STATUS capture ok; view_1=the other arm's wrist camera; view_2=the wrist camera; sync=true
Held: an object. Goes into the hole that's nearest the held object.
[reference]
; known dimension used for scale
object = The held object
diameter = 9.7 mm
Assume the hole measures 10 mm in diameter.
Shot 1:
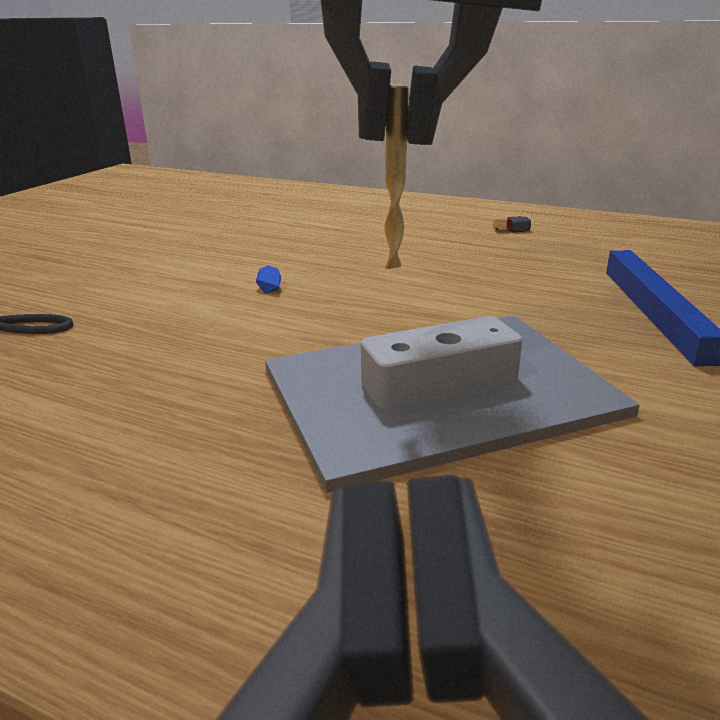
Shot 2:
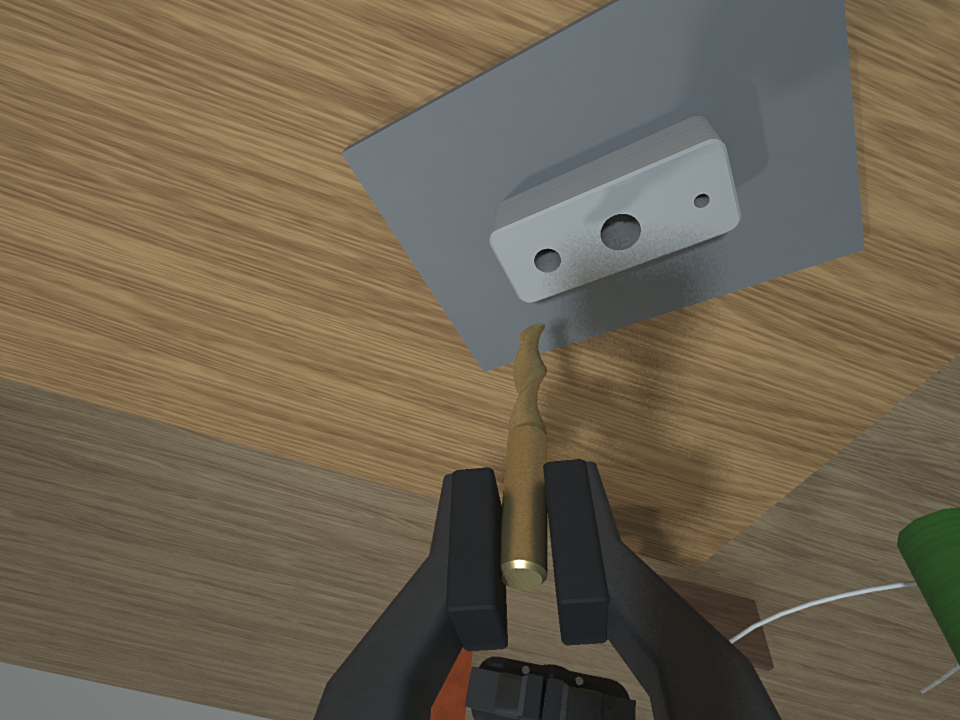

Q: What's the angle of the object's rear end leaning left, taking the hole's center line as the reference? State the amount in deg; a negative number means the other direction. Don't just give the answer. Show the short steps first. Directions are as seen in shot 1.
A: Leading end at [393, 266]
50 mm back along its center line: [395, 162]
If it were straight, that would be at [394, 163]
The difference has a component of 1.6 px right
At about 2.17 px/mm, that's 1.6 / 2.17 = 0.7 mm
Its rear end leans asin(0.7 / 50) = 1° that way, so its leading end points left
Answer: -1
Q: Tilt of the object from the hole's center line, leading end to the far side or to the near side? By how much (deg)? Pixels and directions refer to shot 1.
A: 2° to the near side
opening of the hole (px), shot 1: [400, 347]
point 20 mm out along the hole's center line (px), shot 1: [401, 312]
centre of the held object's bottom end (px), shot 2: [532, 331]
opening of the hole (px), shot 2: [547, 260]
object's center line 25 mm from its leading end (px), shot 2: [529, 382]
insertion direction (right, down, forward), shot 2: [0.10, -0.65, 0.76]
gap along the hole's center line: 44.6 mm
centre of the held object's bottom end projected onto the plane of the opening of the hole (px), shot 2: [536, 260]
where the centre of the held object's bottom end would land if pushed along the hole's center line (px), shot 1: [392, 347]
